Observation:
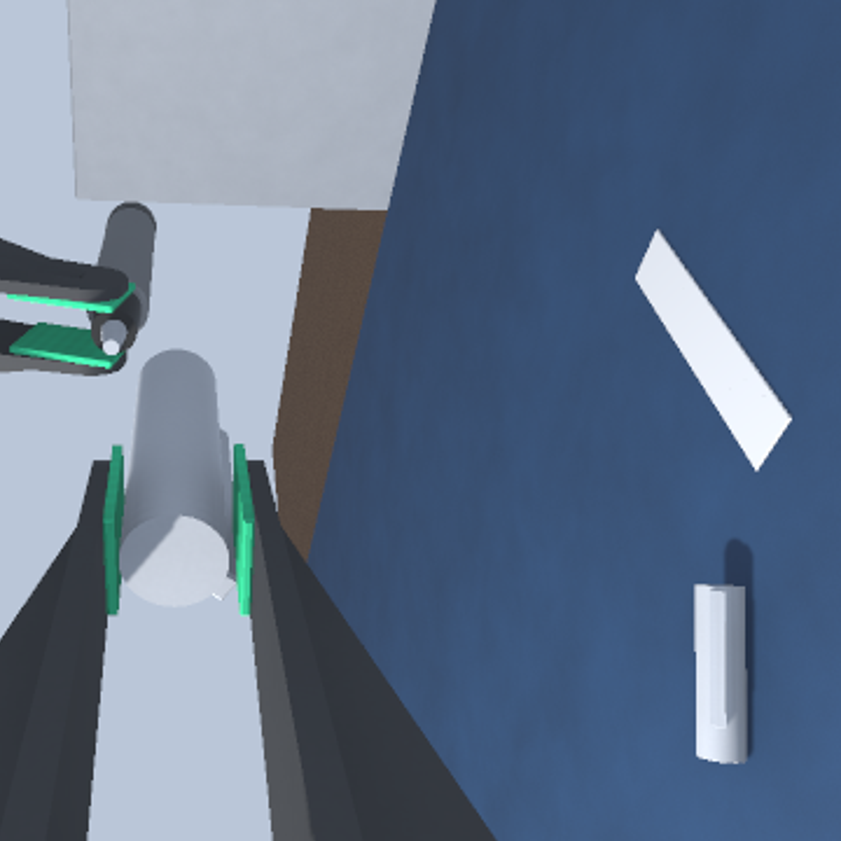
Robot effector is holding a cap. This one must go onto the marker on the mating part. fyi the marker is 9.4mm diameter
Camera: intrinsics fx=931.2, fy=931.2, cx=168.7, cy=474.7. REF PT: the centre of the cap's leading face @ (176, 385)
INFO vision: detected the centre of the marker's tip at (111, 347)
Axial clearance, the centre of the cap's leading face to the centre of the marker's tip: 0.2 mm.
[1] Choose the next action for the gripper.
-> Move the cap 12.1 mm left and 6.0 mm towards the camera. Then push it straight on.
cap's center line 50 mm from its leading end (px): (174, 538)
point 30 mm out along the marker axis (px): (98, 422)
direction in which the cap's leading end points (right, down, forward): [0.01, -0.49, 0.87]
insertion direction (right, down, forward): [0.01, -0.48, 0.88]
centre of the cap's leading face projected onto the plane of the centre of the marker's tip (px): (176, 385)
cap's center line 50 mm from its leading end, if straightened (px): (176, 537)
